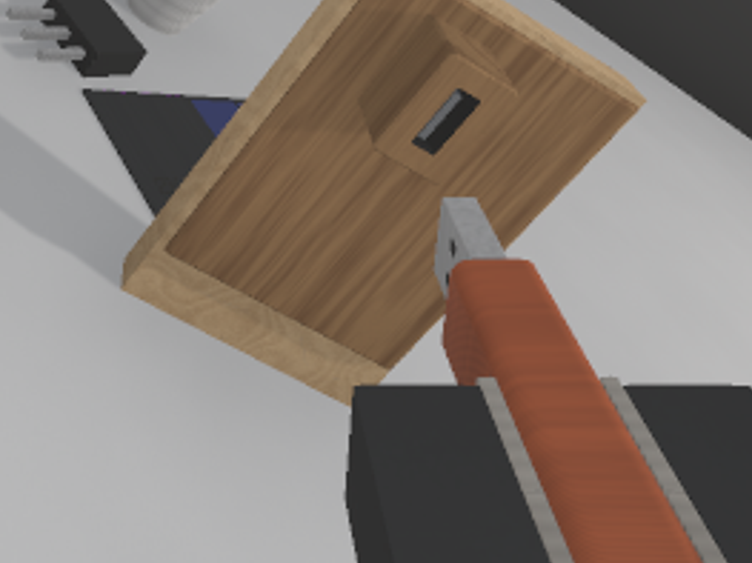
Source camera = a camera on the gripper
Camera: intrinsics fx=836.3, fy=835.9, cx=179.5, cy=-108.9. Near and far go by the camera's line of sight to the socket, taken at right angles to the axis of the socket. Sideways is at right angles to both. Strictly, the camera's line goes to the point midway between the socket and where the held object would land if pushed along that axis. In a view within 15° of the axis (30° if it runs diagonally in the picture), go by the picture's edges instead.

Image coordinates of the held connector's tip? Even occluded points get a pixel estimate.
x=453, y=233

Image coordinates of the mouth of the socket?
x=445, y=122

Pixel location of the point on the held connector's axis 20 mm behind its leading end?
x=512, y=359

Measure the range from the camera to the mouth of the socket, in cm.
14.7 cm

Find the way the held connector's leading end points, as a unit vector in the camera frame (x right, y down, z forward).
[-0.02, -0.31, 0.95]

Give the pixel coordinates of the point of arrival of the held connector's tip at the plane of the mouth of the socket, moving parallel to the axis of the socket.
x=409, y=125

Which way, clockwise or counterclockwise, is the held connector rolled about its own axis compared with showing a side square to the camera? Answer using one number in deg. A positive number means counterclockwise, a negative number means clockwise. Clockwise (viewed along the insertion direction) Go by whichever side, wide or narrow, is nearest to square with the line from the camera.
-26

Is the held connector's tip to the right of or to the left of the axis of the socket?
left

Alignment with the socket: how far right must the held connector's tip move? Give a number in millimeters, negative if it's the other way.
+5.5

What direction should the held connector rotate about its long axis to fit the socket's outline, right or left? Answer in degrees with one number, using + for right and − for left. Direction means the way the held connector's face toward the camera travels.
+32

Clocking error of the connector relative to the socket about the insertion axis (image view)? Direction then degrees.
CCW 32 deg
